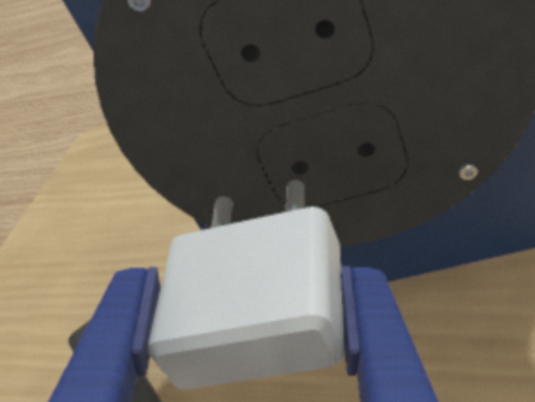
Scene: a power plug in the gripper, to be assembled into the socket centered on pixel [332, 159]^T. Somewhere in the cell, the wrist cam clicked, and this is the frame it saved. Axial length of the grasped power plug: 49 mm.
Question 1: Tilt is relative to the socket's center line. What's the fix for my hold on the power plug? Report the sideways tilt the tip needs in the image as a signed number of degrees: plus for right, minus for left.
-2°
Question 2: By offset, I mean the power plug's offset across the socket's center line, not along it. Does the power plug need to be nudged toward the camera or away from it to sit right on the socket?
Away from it
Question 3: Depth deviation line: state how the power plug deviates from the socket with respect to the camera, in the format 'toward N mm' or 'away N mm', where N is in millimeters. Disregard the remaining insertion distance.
toward 4.9 mm
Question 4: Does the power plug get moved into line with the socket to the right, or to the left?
right
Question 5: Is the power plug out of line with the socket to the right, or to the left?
left
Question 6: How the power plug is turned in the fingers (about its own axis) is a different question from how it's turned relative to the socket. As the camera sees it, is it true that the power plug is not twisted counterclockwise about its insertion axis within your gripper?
No
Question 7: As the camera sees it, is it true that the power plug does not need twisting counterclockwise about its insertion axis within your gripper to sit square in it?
Yes
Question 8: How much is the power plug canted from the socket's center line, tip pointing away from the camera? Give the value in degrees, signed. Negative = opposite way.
-1
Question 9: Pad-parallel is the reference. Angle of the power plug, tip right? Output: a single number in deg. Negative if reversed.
2
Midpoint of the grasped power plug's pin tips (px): [259, 193]
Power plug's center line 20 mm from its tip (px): [254, 252]
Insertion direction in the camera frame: [0.00, -0.63, 0.77]
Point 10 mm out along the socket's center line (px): [335, 182]
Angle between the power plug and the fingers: 3 deg
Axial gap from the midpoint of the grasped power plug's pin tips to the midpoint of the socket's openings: 19.2 mm
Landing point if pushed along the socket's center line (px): [261, 147]
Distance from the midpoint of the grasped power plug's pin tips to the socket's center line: 20.2 mm
